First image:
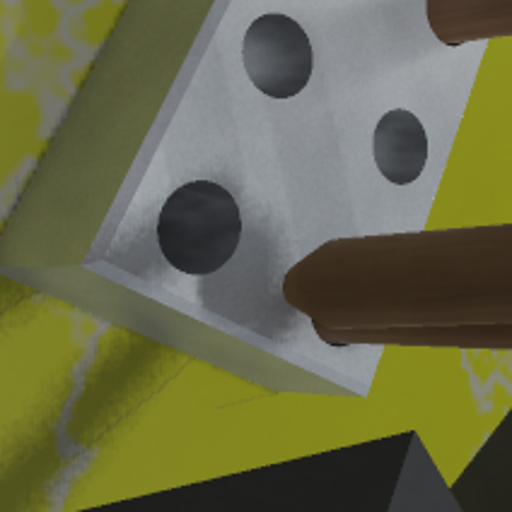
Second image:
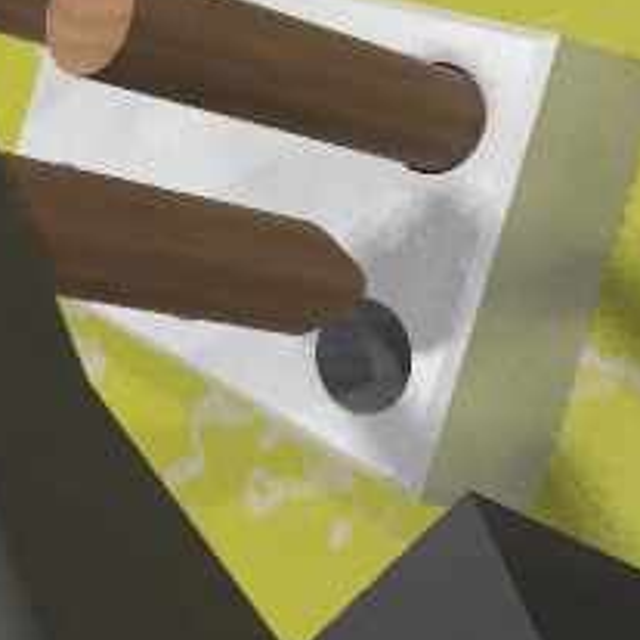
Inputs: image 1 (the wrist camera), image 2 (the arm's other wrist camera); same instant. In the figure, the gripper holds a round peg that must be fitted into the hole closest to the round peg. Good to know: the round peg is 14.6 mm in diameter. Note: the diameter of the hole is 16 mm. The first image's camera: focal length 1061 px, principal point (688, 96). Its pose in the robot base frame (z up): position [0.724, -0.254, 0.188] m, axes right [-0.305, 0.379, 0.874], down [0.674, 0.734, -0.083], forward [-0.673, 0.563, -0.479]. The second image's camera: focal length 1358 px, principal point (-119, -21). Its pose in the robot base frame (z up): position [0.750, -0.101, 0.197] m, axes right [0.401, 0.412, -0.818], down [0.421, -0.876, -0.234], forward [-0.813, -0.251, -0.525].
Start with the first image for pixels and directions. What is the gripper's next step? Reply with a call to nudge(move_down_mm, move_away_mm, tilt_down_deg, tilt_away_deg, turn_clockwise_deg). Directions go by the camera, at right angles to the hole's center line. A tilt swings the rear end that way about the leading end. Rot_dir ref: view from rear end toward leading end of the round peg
nudge(-10.0, -7.0, 3, -1, 0)
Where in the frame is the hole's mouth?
(200, 227)
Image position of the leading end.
(300, 285)
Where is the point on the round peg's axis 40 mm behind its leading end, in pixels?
(493, 274)
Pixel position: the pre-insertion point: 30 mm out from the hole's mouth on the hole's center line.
(327, 222)
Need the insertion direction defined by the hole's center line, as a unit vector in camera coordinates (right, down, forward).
[-0.87, 0.08, 0.48]
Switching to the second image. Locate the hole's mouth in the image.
(362, 355)
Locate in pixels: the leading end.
(343, 286)
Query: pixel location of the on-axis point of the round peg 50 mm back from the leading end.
(43, 227)
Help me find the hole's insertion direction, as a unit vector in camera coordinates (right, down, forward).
[0.82, 0.23, 0.52]
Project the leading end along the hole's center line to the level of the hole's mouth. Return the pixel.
(420, 300)
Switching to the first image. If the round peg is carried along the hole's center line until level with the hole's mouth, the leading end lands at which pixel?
(233, 285)
